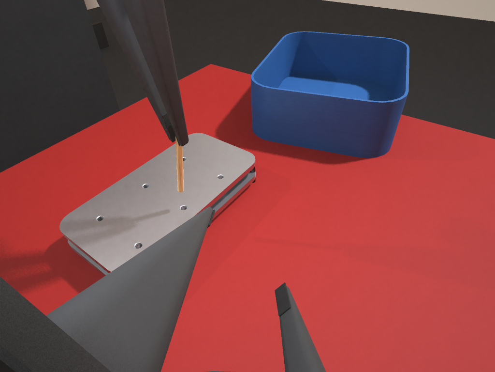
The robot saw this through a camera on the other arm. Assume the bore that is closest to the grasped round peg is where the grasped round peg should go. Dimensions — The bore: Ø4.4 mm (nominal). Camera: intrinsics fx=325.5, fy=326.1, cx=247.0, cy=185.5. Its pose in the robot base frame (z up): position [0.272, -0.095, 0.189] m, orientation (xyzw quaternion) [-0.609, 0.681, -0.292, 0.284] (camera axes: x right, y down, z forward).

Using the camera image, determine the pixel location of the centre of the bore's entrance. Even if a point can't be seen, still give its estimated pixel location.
(183, 207)

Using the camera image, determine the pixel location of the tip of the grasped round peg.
(180, 190)

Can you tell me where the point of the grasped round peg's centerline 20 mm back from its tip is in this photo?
(180, 167)

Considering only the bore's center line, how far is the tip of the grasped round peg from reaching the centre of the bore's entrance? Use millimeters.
16.6 mm

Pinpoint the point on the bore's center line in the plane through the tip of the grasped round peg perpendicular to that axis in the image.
(179, 190)

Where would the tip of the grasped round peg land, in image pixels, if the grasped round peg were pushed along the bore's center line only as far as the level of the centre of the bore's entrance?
(184, 207)

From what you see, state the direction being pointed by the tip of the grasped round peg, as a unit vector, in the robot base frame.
[0.01, 0.14, -0.99]

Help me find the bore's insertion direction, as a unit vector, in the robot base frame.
[0.00, 0.00, -1.00]

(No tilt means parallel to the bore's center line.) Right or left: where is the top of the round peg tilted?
right

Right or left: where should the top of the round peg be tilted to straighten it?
left

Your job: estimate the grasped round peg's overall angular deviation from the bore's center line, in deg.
8
